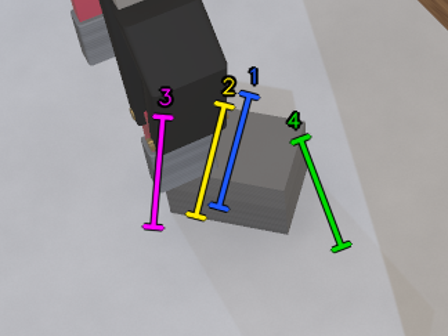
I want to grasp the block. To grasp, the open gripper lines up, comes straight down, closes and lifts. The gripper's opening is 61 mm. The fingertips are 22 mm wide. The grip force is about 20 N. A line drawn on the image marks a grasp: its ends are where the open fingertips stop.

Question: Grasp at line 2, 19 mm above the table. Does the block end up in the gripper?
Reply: Yes
